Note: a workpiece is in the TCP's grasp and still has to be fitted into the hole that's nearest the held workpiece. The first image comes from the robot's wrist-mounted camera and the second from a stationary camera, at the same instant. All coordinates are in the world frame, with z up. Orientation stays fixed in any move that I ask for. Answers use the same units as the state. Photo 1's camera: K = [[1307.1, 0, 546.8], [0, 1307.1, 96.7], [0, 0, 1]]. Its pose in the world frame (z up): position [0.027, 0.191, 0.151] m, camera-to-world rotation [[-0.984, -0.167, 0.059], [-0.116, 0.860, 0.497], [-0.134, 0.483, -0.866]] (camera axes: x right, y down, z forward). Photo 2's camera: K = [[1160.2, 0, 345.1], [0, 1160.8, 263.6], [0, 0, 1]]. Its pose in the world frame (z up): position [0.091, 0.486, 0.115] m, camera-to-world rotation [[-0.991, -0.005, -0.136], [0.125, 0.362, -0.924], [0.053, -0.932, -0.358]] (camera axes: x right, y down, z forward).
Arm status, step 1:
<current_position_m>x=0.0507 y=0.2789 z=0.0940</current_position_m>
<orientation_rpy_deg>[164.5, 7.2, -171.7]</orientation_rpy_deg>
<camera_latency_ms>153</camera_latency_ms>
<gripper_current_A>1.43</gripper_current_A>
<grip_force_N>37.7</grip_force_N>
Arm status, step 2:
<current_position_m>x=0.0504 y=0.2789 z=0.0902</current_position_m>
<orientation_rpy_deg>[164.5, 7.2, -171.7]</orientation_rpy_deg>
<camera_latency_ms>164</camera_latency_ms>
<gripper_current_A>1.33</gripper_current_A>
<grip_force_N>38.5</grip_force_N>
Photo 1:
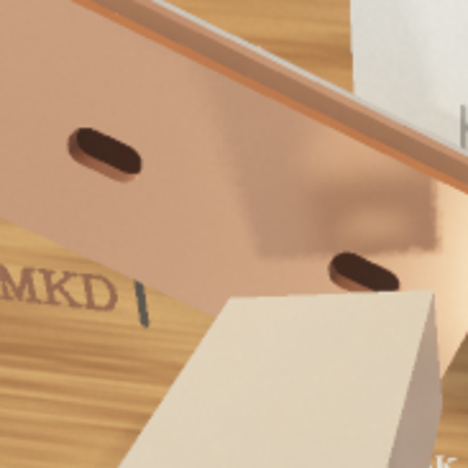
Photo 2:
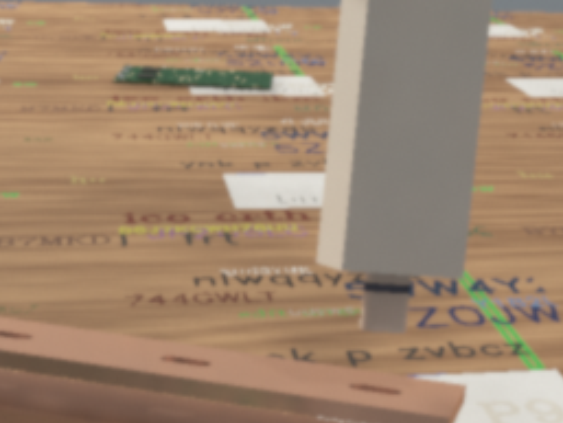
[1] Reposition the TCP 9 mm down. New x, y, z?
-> x=0.0504 y=0.2789 z=0.0812
